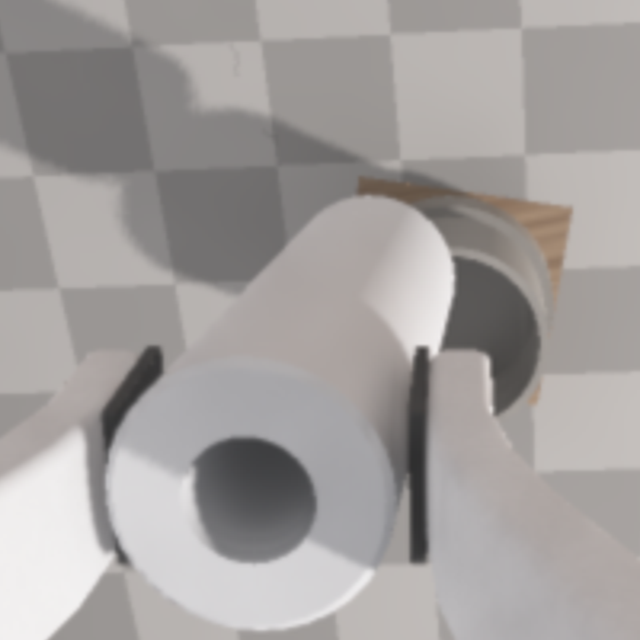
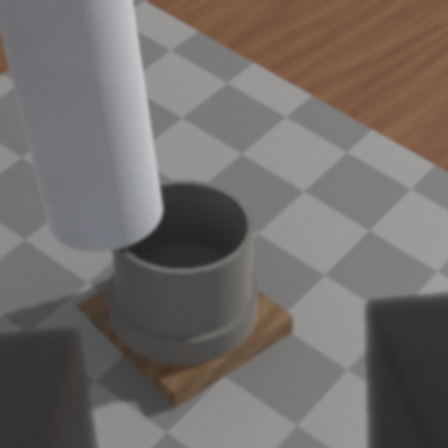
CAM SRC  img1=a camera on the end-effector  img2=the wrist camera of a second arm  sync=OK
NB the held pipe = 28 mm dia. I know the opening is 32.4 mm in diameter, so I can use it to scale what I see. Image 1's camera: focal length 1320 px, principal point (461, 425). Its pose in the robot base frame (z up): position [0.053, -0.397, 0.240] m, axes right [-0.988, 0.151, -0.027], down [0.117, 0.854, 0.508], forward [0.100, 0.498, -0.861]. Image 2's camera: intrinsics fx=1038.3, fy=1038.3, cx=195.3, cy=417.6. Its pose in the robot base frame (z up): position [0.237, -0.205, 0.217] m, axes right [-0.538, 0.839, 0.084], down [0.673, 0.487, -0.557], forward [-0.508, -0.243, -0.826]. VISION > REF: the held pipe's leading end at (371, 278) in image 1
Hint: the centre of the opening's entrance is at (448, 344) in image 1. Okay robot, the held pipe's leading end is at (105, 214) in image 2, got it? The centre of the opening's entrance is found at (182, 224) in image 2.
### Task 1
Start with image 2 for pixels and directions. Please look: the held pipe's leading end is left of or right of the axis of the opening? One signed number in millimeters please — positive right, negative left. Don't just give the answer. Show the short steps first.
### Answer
Tip at (105, 214), opening at (182, 224)
Gap along the axis ≈ 4.0 mm
Pushed straight in, it lands at (106, 227)
Its miss has a component of 75.8 px left
Scale that way ≈ 4.08 px/mm
Offset = 75.8 / 4.08 = 18.6 mm
Answer: -18.6
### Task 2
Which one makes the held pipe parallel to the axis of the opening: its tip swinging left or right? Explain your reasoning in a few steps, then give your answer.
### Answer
Tip at (105, 214)
50 mm back along its center line: (66, 19)
If it were straight, that would be at (88, 21)
The difference has a component of 21.8 px left
At about 4.88 px/mm, that's 21.8 / 4.88 = 4.5 mm
Its rear end leans asin(4.5 / 50) = 5° that way, so its tip points right
Answer: Left
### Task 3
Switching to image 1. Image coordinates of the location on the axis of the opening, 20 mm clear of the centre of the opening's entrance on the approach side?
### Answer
(446, 386)
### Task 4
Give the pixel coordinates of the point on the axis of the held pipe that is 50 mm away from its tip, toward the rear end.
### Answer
(329, 354)
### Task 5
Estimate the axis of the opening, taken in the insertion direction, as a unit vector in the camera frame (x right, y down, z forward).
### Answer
[0.01, -0.39, 0.92]
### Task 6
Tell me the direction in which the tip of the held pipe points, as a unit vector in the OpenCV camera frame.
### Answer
[0.05, -0.31, 0.95]
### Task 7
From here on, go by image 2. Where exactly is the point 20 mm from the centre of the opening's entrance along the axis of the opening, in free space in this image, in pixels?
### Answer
(181, 156)
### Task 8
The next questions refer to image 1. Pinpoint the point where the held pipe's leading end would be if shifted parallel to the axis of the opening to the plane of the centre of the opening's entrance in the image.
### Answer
(373, 271)
